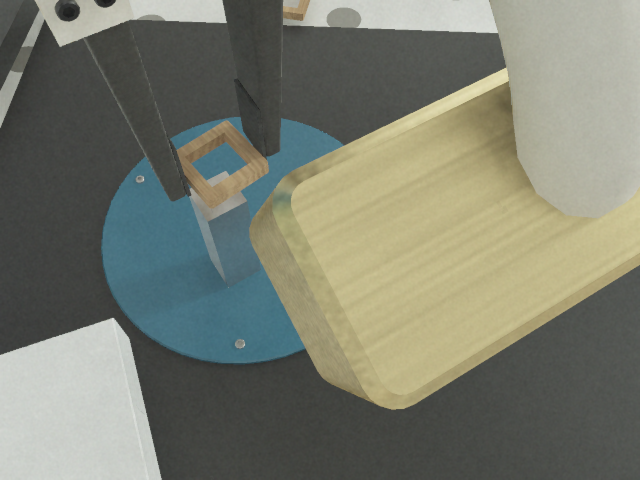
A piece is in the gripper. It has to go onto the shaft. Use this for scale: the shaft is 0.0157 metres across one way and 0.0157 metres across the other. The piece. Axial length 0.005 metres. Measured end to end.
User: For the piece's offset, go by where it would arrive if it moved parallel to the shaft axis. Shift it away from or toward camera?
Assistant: Toward
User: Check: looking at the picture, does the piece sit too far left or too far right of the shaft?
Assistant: Too far right
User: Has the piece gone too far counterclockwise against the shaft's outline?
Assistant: Yes
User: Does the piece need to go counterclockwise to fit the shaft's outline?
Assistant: No
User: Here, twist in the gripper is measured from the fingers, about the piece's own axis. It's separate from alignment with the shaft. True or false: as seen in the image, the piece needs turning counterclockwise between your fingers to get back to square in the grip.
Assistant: False
